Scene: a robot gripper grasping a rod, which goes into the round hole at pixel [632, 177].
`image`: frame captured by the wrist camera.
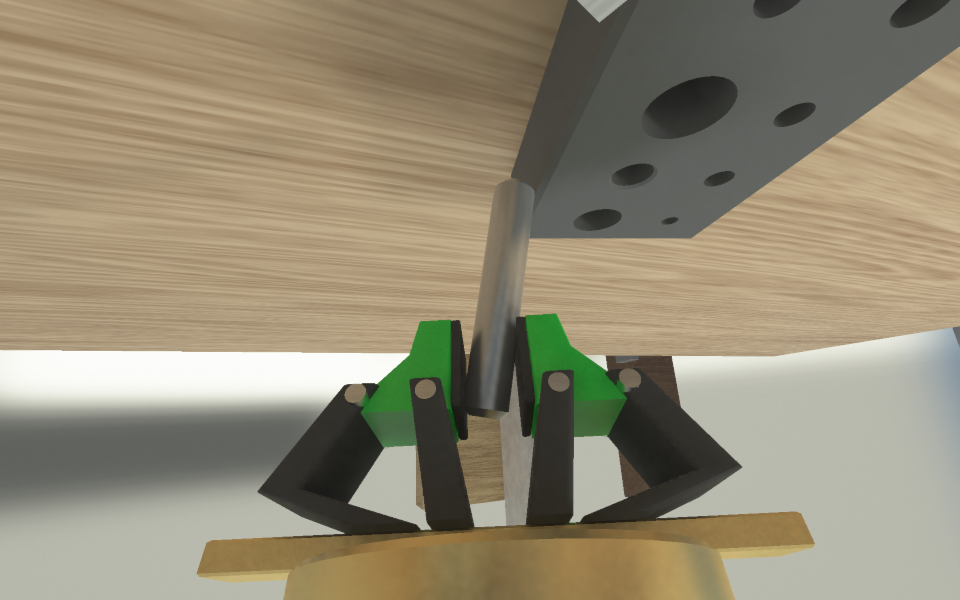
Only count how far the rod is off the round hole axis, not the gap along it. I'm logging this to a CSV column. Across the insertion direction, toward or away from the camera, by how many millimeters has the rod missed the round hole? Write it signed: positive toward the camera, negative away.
14

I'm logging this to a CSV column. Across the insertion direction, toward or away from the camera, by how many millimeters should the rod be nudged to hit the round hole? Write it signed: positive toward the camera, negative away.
-14

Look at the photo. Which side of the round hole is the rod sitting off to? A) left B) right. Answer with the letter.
A

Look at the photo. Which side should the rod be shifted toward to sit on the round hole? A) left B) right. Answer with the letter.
B

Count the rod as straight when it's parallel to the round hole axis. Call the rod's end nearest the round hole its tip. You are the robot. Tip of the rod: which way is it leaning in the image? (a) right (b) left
a

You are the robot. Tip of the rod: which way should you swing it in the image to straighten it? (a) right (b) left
b
